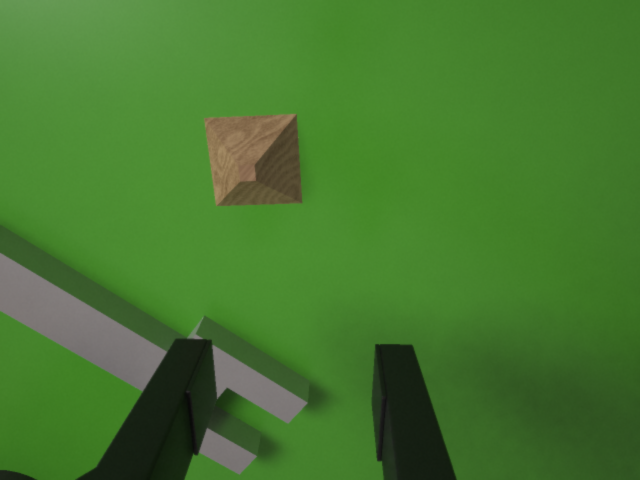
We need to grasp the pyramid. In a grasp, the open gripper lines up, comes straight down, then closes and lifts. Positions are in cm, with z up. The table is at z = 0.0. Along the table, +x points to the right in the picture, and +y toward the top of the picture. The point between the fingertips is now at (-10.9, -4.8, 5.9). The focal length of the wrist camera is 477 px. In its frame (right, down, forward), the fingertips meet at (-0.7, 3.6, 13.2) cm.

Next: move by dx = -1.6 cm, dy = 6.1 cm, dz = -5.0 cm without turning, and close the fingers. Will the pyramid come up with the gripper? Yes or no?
No

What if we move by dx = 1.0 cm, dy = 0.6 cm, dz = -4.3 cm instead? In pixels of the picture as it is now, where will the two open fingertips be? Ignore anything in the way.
(269, 279) and (393, 282)

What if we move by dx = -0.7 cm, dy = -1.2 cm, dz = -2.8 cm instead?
(216, 345) and (344, 348)
